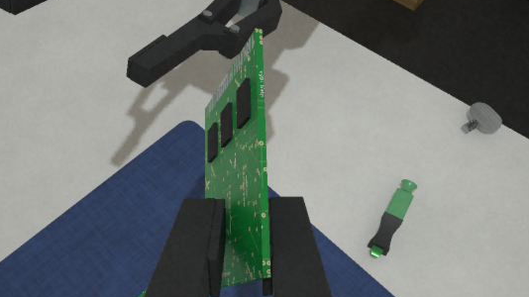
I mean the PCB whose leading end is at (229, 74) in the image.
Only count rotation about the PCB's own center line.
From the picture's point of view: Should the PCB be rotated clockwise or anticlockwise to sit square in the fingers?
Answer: Anticlockwise

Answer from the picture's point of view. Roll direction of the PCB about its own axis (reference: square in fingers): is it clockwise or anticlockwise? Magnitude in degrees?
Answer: Clockwise, 19.9°

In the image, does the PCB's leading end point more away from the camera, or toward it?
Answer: Away

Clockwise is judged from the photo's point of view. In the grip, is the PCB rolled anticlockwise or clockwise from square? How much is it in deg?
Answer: Clockwise, 19.9°
